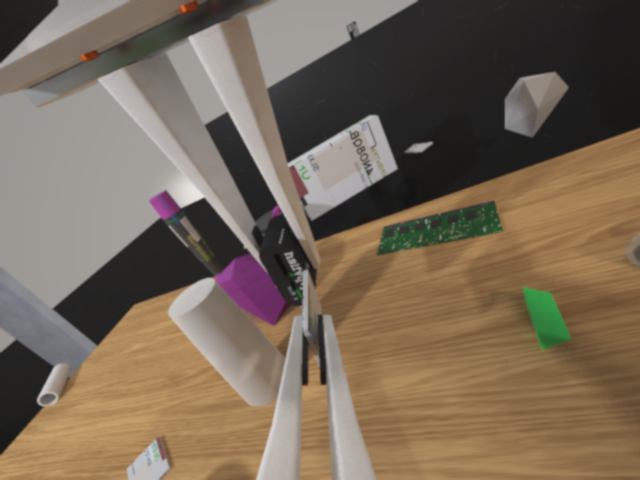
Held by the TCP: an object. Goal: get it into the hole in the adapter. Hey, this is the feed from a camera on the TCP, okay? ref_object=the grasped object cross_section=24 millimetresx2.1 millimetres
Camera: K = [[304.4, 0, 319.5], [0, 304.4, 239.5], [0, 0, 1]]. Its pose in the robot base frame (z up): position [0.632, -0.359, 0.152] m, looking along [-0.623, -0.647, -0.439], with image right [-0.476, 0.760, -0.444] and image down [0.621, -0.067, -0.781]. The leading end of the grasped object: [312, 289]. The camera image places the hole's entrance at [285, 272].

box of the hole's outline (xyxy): [272, 253, 297, 290]
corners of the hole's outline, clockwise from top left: [272, 254], [278, 253], [297, 289], [292, 290]
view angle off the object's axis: 44°
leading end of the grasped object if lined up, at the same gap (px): [283, 286]
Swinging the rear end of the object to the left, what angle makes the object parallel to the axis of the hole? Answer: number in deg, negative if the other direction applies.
4
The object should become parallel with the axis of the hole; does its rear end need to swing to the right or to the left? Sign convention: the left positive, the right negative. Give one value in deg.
4
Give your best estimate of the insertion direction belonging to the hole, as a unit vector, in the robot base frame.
[-0.89, -0.44, 0.10]
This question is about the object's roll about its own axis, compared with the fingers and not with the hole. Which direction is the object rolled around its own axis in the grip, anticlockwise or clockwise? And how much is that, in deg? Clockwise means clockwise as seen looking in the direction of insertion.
15° anticlockwise
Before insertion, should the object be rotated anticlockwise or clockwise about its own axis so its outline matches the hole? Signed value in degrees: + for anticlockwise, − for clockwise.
5
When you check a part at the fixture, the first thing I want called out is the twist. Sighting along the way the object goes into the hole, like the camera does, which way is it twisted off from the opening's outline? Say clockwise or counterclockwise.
clockwise
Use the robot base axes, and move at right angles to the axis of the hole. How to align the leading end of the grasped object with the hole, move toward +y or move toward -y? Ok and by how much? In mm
10.2 mm -y
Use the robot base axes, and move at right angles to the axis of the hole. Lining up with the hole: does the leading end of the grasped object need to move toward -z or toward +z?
+z
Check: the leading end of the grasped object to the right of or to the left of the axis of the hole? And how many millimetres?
13.6 mm right
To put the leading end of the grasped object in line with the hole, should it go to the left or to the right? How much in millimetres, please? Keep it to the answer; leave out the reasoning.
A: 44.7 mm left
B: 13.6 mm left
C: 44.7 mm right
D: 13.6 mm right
B
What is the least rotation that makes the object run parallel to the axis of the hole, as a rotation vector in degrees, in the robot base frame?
[-1, 0, -5]
